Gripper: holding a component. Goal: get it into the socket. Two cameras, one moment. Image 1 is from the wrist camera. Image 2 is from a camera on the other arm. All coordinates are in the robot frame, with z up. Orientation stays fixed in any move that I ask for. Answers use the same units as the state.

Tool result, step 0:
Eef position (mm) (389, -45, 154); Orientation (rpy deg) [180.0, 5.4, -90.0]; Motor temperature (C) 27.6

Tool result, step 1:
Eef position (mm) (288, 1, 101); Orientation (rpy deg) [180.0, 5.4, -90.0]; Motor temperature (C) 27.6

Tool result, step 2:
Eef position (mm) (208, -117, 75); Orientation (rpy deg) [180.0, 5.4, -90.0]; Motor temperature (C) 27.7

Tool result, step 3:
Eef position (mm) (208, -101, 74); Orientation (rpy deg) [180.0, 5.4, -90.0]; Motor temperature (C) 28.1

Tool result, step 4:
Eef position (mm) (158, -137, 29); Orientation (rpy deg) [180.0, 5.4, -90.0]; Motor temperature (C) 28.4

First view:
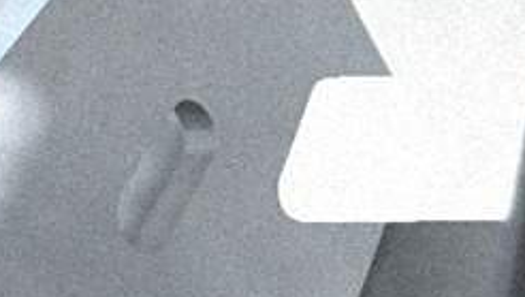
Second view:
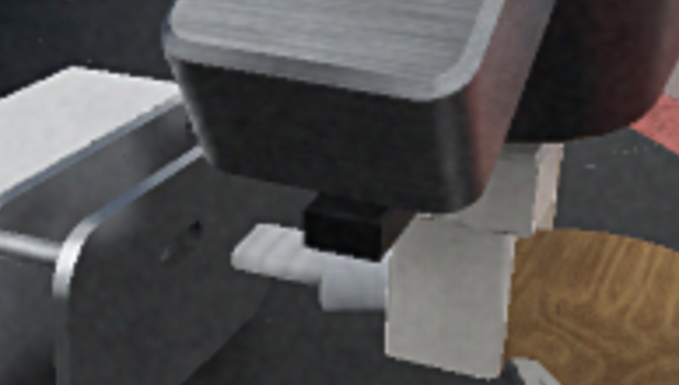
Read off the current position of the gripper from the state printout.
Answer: (158, -137, 29)
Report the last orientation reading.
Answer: [180.0, 5.4, -90.0]
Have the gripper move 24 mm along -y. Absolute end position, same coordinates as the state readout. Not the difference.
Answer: (158, -161, 29)
